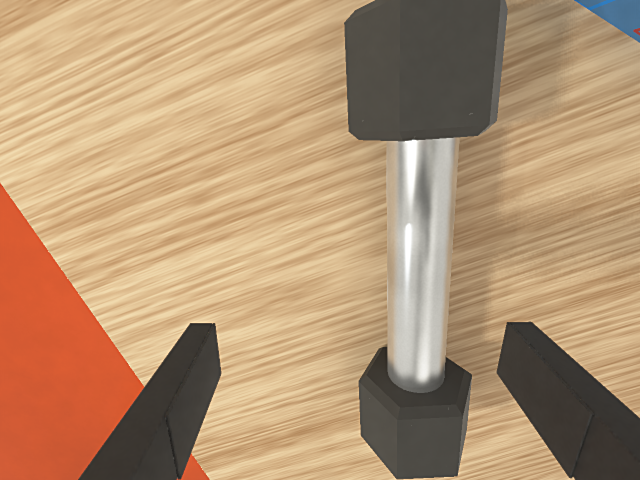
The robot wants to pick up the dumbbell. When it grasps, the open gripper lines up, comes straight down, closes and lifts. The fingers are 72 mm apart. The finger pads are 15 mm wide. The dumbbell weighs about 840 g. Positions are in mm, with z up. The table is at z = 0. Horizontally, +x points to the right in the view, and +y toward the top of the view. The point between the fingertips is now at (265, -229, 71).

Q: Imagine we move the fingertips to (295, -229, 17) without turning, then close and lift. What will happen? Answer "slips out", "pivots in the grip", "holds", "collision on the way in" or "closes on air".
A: holds
